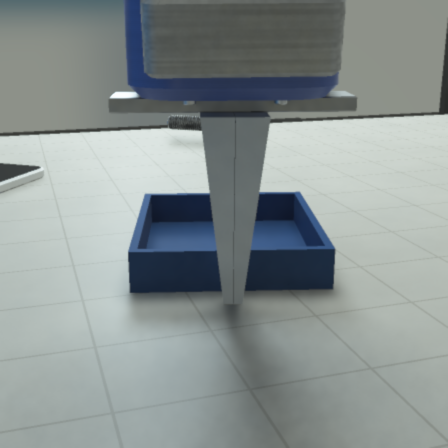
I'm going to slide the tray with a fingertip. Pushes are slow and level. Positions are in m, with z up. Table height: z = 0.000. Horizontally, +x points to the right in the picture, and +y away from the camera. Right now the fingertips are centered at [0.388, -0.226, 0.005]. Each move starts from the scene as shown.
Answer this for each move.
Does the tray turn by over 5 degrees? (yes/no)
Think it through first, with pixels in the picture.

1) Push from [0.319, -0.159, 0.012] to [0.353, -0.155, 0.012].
Center of mass: [226, 242]
Path: [101, 235] to [166, 232]
Looking along the push, its line passes 0.002 m left of the center of mass.
That leaves almost no lever to turn it.
Answer: no

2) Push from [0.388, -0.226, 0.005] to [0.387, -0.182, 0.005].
Center of mass: [226, 242]
Path: [231, 298] to [227, 263]
Looking along the push, its line passes 0.001 m left of the center of mass.
That leaves almost no lever to turn it.
Answer: no

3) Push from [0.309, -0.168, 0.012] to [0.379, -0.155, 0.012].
Center of mass: [226, 242]
Path: [79, 241] to [213, 233]
Looking along the push, its line passes 0.001 m right of the center of mass.
That leaves almost no lever to turn it.
Answer: no
